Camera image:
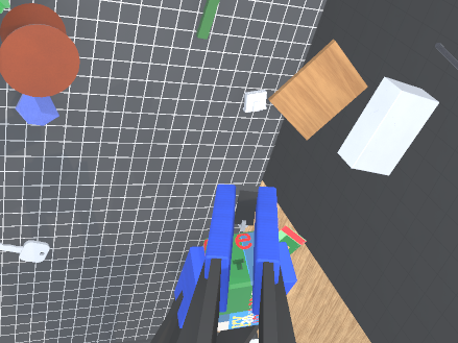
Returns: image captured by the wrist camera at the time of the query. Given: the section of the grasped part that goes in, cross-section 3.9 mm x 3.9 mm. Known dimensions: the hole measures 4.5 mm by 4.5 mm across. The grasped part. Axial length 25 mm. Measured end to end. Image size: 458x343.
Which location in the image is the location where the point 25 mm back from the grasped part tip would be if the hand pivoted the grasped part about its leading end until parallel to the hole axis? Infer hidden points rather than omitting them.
(246, 189)
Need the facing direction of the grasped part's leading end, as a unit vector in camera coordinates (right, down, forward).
[-0.03, 0.57, 0.82]
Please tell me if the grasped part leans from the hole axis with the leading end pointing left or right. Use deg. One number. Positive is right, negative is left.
-2
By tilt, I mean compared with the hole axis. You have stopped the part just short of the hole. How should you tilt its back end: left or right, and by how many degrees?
Left, 2°
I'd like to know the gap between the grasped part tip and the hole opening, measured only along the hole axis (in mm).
25 mm
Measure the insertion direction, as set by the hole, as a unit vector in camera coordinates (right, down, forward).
[0.00, 0.57, 0.82]
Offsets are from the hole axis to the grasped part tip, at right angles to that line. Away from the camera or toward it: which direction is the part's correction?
Toward the camera.
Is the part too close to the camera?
No.
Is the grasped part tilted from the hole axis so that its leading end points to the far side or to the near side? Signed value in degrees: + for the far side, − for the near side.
-1
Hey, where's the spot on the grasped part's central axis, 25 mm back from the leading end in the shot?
(249, 188)
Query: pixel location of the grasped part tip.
(242, 228)
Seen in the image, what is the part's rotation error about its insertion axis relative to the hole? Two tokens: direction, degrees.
clockwise 16
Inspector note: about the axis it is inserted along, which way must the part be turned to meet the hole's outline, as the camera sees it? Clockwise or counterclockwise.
counterclockwise
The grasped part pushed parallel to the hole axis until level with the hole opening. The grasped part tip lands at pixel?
(239, 260)
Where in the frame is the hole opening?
(239, 264)
